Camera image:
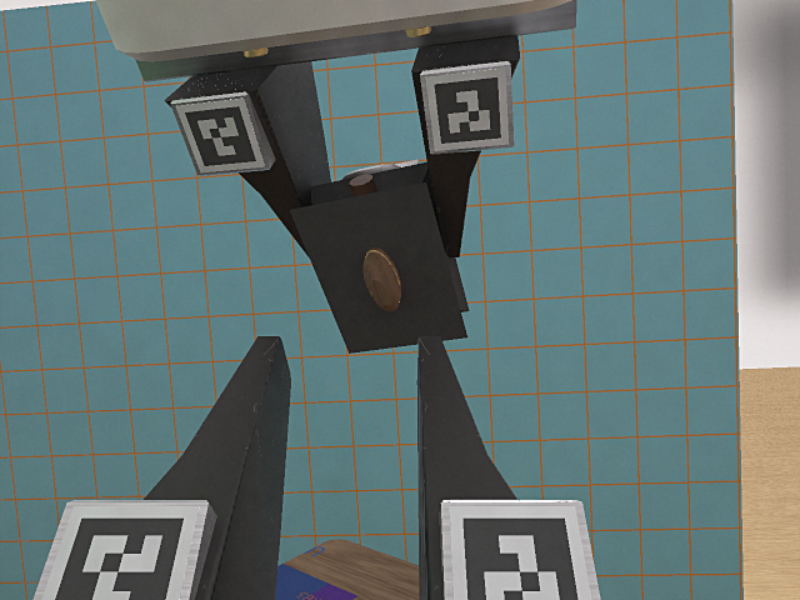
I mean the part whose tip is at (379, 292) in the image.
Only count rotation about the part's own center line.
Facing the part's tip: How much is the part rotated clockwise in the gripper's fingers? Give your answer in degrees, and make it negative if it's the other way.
-7

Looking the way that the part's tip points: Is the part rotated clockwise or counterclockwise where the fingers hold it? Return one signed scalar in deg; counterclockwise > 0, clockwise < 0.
-7

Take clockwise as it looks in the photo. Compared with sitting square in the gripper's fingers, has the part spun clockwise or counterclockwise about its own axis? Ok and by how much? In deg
counterclockwise, 7°

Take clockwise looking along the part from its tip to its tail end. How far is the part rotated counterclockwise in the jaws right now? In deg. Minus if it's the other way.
7
